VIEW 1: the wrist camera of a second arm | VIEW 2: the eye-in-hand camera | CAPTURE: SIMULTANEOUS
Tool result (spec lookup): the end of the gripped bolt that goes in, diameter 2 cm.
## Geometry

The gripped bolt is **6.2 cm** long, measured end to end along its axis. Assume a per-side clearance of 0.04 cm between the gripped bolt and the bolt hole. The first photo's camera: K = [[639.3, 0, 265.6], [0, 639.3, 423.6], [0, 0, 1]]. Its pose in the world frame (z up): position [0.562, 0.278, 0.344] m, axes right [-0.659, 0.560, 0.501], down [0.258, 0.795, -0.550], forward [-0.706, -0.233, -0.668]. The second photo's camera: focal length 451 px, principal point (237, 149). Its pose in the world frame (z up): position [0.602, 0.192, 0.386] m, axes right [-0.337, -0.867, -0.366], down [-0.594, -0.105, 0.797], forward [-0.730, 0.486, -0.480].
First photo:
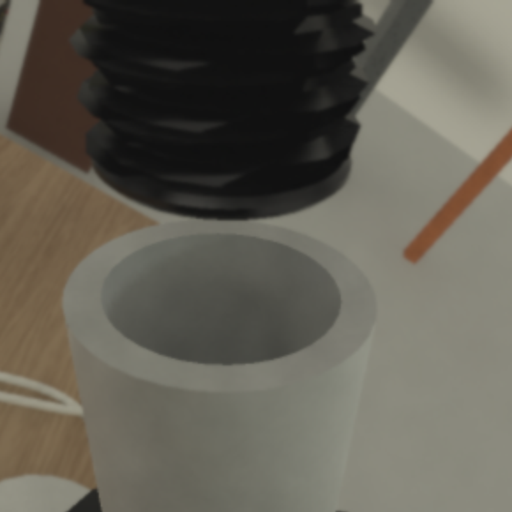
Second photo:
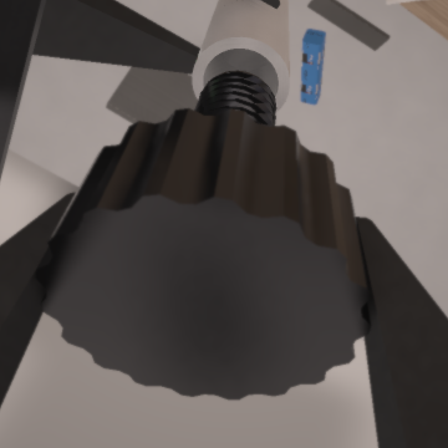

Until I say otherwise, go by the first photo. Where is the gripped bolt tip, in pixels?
(223, 164)

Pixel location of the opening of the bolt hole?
(222, 290)

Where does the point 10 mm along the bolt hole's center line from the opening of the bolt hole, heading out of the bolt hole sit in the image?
(223, 177)

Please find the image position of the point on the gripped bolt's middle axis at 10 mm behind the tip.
(224, 9)

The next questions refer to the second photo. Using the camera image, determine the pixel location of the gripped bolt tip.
(237, 103)

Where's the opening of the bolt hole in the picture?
(240, 83)

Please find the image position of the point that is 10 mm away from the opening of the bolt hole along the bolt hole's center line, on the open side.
(237, 102)

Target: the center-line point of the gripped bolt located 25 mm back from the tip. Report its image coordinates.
(227, 164)

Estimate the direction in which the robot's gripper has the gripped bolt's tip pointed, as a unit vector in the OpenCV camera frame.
[0.09, -0.59, 0.80]

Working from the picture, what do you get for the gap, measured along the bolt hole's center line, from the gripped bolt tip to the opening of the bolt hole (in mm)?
10.9

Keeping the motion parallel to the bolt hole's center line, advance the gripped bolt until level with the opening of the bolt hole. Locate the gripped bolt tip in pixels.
(240, 83)

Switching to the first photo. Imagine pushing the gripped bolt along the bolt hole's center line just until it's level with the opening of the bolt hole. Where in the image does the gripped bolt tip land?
(221, 290)
